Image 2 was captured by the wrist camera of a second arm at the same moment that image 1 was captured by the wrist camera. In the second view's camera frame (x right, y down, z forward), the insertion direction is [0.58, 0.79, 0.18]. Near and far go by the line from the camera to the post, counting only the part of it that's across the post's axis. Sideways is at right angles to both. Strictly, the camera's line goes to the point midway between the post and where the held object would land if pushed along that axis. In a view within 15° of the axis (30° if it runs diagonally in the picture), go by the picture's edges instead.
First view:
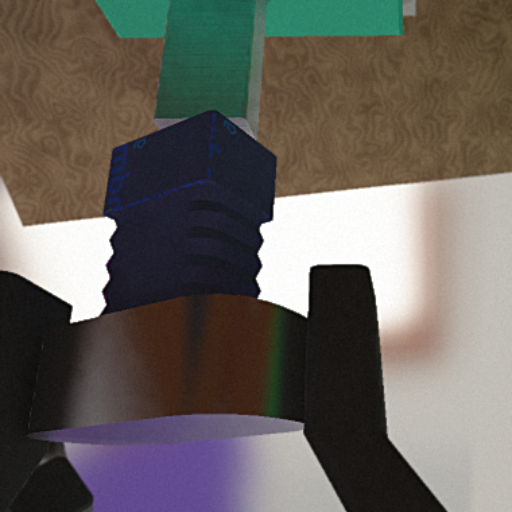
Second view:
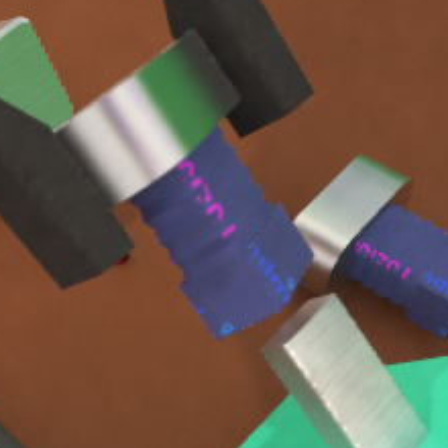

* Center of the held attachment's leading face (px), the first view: [196, 152]
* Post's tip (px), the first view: [206, 132]
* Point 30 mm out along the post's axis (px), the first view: [191, 282]
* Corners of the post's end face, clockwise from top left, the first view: [151, 118], [245, 117], [258, 145], [170, 146]
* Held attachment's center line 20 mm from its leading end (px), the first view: [185, 256]
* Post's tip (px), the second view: [297, 321]
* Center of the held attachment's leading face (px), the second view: [267, 297]
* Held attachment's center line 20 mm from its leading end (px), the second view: [209, 212]
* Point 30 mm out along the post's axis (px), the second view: [208, 193]
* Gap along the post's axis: 6.6 mm
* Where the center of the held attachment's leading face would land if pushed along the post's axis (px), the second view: [286, 324]
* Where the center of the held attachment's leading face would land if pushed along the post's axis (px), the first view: [199, 121]
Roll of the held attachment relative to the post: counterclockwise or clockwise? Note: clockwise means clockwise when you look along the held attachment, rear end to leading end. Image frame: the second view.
Counterclockwise
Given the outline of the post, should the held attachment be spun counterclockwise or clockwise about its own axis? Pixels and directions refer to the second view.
Clockwise
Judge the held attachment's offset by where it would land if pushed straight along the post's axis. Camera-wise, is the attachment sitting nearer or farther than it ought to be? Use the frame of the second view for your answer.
farther
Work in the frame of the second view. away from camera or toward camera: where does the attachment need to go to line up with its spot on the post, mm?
toward camera, 2.7 mm
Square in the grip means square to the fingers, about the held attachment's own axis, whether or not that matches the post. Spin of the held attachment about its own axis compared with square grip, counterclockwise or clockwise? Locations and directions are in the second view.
Counterclockwise
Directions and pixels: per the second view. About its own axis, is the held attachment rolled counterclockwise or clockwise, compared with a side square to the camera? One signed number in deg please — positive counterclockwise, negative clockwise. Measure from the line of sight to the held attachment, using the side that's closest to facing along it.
-28
